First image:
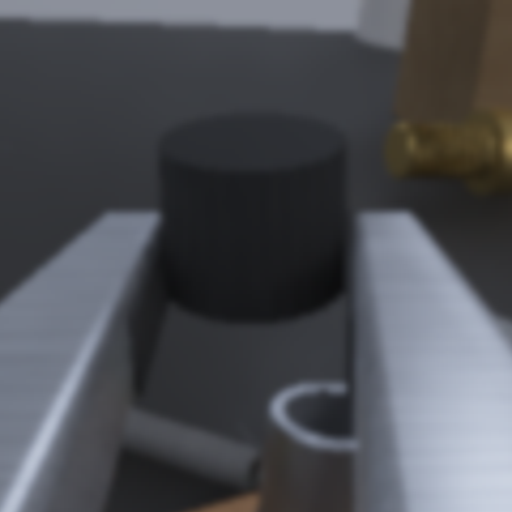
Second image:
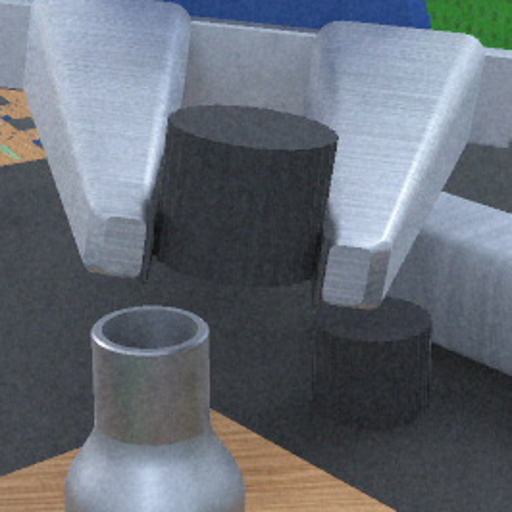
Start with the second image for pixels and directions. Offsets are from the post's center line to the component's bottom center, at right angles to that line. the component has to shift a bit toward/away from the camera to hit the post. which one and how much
away, 6.5 mm

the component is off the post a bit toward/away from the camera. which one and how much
toward, 6.5 mm

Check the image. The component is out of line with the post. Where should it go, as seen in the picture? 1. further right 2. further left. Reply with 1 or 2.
2

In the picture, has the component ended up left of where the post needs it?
No

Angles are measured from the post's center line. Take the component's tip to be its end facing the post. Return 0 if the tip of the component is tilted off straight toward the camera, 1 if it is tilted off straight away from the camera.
0

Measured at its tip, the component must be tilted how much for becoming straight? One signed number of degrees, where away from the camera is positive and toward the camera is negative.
+3.3°

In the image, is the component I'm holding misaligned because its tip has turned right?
No
